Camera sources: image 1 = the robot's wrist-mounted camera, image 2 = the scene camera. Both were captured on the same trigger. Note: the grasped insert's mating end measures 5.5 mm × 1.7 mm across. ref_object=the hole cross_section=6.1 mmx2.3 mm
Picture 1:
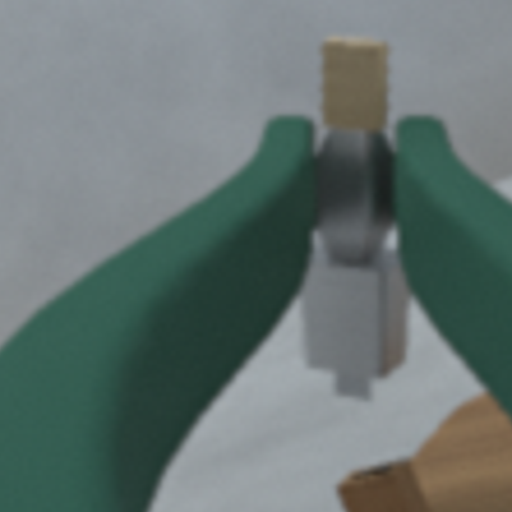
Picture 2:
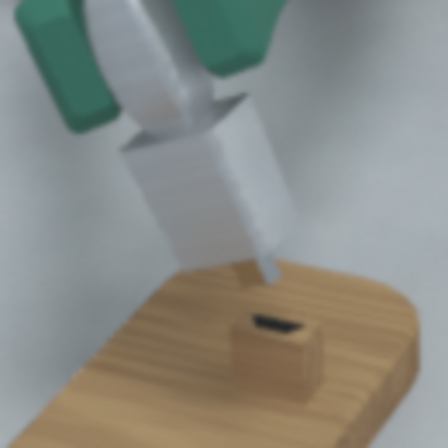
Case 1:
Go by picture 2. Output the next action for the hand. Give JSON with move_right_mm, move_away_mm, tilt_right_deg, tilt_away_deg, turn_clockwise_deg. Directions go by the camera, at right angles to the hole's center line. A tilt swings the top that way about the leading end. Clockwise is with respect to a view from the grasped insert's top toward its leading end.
{"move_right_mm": 1.6, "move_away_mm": 5.8, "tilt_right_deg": 20, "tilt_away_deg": -12, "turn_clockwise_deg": -2}

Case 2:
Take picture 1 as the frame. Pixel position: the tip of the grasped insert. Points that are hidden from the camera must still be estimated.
[355, 395]

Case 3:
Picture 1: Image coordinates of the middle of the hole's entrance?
[371, 472]

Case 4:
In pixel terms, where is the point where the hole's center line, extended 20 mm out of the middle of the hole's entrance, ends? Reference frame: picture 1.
[316, 335]

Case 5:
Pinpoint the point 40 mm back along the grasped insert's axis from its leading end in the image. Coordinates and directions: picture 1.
[355, 105]

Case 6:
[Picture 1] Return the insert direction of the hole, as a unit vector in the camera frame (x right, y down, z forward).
[0.36, 0.93, 0.08]

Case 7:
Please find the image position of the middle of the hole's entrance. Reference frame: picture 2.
[275, 324]

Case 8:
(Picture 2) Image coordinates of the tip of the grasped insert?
[259, 283]

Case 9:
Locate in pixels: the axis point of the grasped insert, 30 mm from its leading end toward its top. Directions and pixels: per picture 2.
[144, 38]

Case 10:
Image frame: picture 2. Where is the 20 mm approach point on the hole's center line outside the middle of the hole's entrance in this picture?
[267, 171]

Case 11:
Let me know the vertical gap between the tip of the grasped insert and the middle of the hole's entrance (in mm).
9.3 mm

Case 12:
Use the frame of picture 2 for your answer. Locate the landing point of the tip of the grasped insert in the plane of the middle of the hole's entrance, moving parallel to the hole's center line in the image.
[263, 353]

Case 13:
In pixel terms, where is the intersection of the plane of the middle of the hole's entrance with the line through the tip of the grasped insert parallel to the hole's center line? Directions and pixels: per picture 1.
[379, 457]

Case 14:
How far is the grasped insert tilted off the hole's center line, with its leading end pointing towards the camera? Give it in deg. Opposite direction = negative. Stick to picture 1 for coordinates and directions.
-12

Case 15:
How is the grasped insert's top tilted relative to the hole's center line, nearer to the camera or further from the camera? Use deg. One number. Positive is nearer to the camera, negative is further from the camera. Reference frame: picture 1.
12
